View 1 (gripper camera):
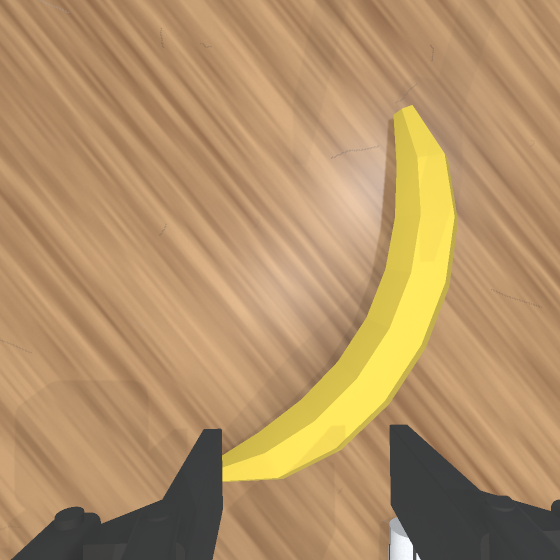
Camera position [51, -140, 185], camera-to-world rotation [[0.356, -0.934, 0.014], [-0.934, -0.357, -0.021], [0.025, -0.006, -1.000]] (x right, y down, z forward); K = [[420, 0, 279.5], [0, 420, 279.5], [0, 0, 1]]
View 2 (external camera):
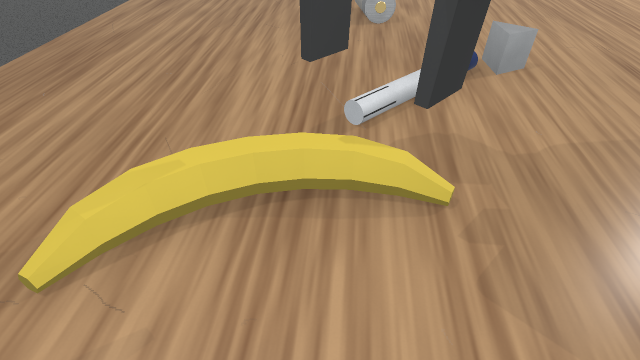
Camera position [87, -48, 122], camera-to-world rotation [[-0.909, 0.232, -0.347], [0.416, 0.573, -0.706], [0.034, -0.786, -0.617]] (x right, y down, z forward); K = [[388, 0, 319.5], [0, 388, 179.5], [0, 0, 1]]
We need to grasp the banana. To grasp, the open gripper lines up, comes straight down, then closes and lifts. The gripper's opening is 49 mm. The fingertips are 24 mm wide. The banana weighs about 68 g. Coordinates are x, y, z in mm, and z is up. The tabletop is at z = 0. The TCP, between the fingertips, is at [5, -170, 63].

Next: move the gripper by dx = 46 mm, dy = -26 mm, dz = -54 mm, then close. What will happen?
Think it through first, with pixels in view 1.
Open fingertips: [333, 330] and [448, 328]
Their height above the table: 9 mm
Way in: clear.
The fingers overlap it by 16 mm from their tips.
Width at the pads: 42 mm
Once gripped, the pads press on it about 5° from head-on.
Weight: about 68 g
Center of mass: [375, 322], 8 mm horizontally from the middle of where it's gripped
The pads can hold that.
Answer: It's held firmly, and lifts cleanly.

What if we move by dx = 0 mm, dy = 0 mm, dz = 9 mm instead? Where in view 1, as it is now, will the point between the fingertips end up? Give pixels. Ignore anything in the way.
[309, 481]

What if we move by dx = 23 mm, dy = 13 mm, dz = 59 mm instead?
[316, 464]

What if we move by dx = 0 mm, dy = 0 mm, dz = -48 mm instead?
[296, 415]
